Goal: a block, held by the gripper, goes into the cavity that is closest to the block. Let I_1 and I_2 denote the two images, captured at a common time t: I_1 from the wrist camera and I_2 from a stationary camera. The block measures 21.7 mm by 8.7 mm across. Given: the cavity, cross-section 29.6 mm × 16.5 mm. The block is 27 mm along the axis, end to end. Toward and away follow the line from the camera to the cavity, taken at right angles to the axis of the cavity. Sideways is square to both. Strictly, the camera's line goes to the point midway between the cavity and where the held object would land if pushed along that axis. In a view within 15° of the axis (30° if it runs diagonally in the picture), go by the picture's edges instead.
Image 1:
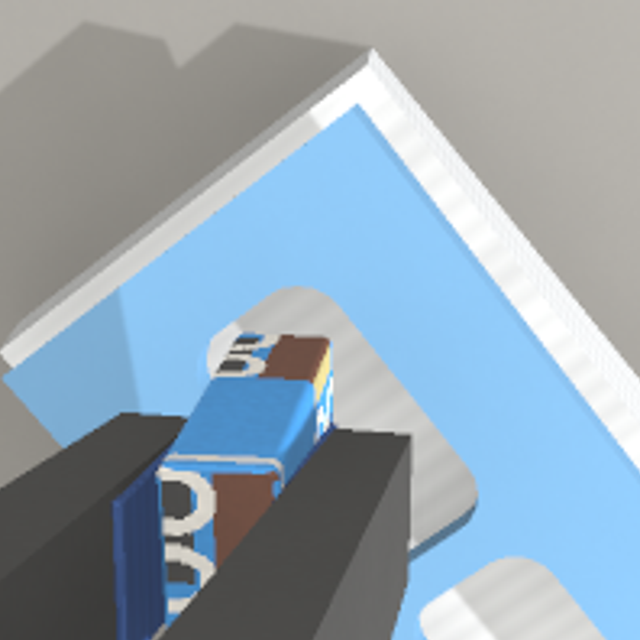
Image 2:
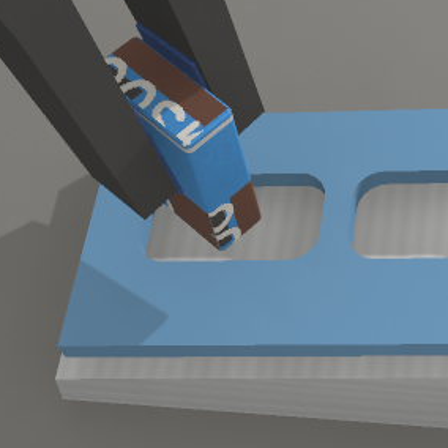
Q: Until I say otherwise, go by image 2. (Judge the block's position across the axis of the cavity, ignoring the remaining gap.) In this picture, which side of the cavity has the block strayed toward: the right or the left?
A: It has strayed toward the left.
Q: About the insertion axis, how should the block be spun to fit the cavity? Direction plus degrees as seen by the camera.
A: CCW 39°
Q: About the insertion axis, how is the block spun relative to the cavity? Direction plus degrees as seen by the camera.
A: CW 39°
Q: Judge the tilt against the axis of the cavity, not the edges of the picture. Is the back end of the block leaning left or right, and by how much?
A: Right, 4°
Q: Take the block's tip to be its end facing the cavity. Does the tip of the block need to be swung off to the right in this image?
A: Yes.
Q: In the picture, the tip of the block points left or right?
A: left
